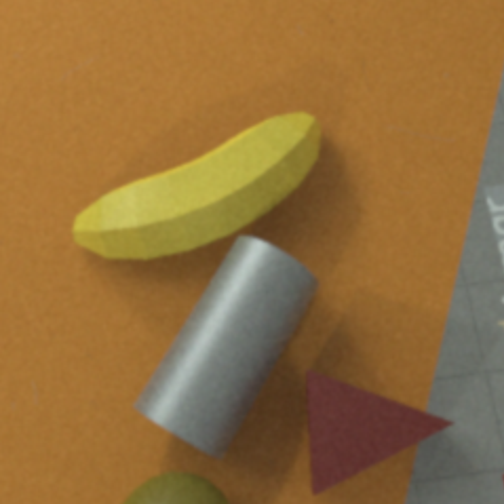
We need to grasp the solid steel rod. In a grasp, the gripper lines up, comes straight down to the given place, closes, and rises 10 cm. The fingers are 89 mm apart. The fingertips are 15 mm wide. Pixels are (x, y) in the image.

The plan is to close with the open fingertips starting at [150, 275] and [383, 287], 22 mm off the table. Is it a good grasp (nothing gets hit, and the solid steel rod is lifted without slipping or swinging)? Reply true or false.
false
